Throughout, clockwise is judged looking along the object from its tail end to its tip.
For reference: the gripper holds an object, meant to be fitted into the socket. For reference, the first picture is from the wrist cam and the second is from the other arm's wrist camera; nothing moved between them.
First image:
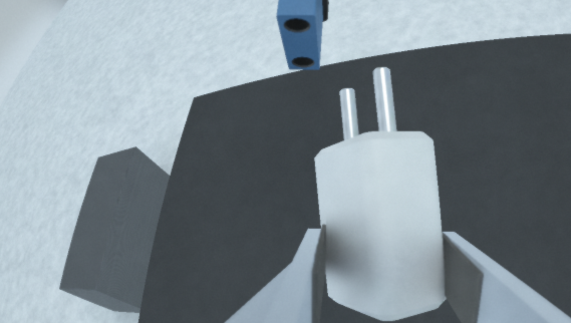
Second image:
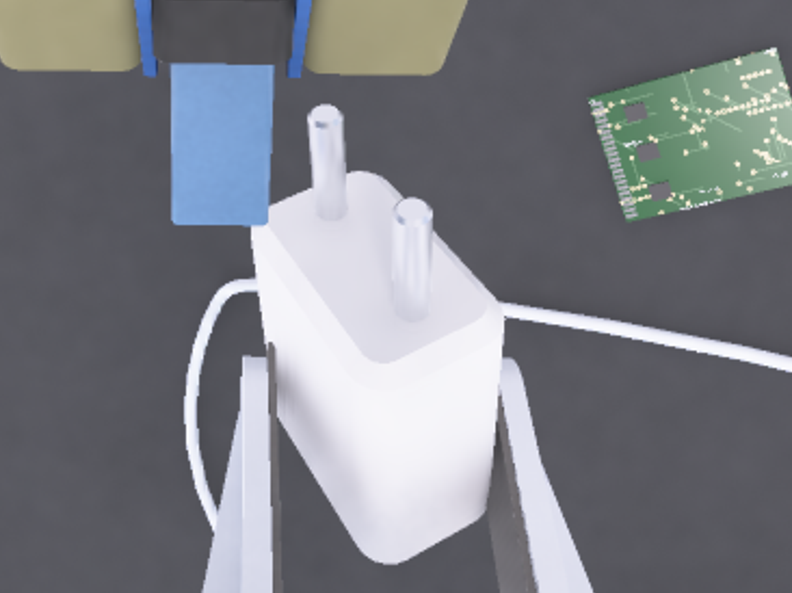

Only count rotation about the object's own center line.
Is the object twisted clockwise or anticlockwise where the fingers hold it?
clockwise

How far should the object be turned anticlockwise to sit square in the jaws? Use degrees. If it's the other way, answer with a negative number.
+26
